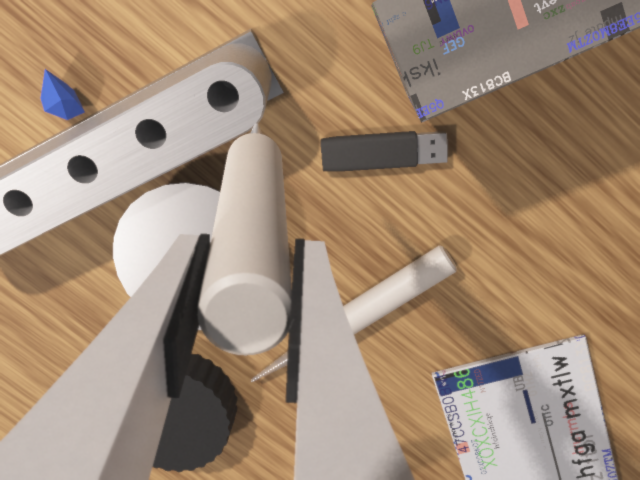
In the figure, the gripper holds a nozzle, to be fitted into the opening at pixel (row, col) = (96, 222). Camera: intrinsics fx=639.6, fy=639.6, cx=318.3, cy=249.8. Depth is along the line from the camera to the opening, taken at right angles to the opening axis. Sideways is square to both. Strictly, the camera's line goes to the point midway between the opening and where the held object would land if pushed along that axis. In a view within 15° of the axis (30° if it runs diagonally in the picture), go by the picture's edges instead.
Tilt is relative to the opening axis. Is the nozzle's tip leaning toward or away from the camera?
It's leaning away from the camera.
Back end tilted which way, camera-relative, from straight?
Toward the camera.
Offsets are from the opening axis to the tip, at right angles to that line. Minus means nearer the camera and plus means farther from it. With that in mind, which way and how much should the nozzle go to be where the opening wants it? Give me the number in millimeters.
+9.0 mm
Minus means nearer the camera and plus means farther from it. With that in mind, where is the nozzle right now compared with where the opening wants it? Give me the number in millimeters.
-9.0 mm
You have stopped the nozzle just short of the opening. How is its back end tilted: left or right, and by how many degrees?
Right, 2°
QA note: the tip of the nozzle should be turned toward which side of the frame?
Right
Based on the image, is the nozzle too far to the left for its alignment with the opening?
No
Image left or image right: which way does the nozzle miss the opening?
Image right
